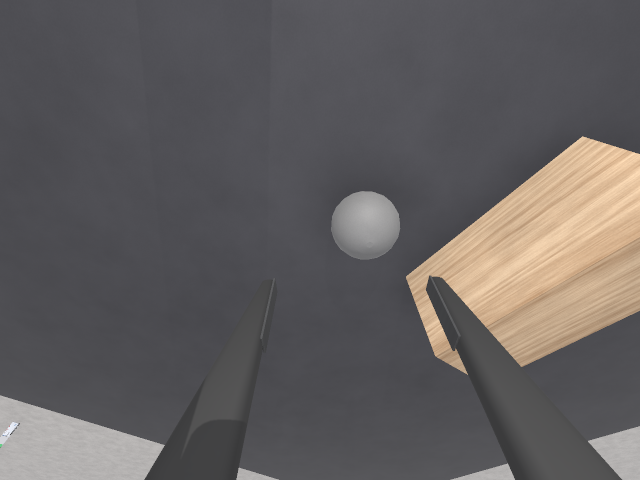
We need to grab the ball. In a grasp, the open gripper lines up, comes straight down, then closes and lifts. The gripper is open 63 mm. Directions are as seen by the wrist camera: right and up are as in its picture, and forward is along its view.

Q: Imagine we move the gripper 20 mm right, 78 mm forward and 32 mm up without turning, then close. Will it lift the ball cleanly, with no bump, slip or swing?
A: Yes.

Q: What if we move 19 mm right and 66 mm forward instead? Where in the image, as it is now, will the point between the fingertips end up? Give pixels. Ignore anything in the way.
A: (368, 267)

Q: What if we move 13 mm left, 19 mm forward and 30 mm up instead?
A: (320, 215)

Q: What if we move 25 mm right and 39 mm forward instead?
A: (388, 272)

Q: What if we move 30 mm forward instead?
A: (344, 274)

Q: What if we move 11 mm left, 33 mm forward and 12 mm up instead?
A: (323, 252)

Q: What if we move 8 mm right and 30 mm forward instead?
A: (359, 273)

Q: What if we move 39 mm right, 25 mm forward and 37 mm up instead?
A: (422, 204)

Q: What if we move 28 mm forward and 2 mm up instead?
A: (345, 270)
